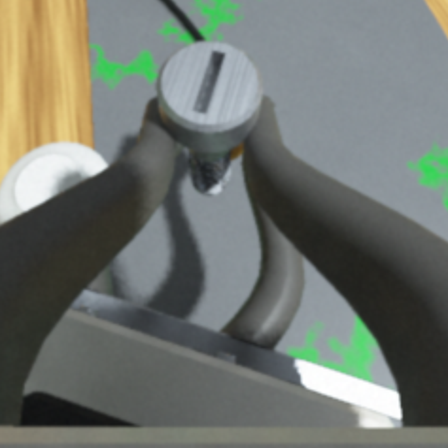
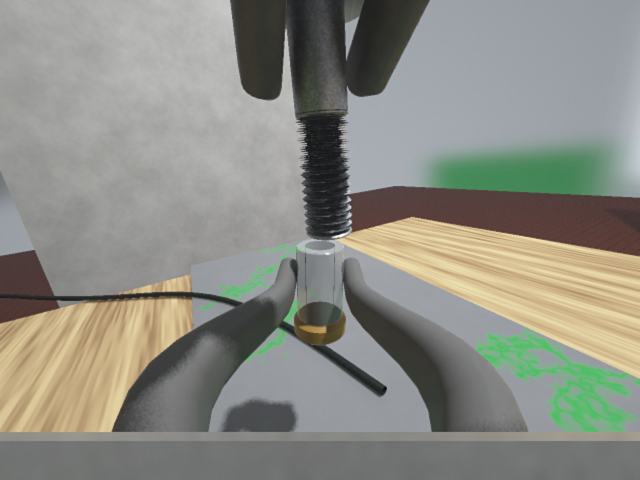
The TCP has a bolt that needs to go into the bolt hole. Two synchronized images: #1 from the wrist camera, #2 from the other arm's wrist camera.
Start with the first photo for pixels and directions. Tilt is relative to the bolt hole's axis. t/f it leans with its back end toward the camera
true

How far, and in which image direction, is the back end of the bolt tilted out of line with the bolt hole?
4° to the left

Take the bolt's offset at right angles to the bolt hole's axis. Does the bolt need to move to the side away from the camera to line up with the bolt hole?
Yes
